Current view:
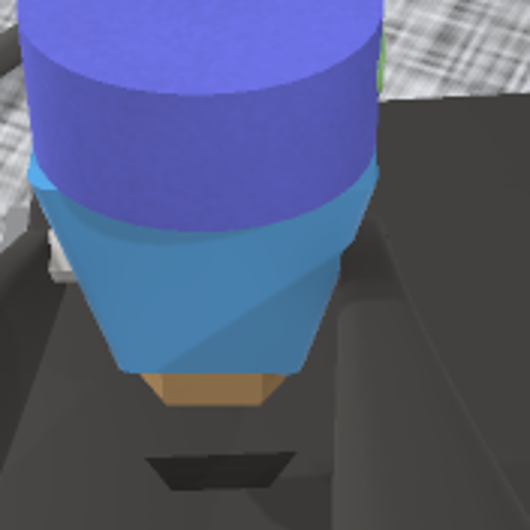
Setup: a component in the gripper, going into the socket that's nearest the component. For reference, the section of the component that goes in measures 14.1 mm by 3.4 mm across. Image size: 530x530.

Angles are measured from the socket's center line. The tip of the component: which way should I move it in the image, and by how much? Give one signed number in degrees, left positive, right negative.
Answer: -6°

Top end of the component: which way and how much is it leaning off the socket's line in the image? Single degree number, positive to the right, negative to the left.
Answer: 6°

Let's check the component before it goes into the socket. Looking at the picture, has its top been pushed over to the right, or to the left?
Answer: Right

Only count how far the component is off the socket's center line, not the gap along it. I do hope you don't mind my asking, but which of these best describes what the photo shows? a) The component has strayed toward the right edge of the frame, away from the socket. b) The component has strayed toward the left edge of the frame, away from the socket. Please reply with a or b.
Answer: a

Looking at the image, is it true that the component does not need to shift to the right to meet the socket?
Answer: Yes

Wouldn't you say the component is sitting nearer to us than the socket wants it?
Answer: No

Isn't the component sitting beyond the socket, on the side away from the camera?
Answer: Yes

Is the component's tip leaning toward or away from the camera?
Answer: It's leaning toward the camera.
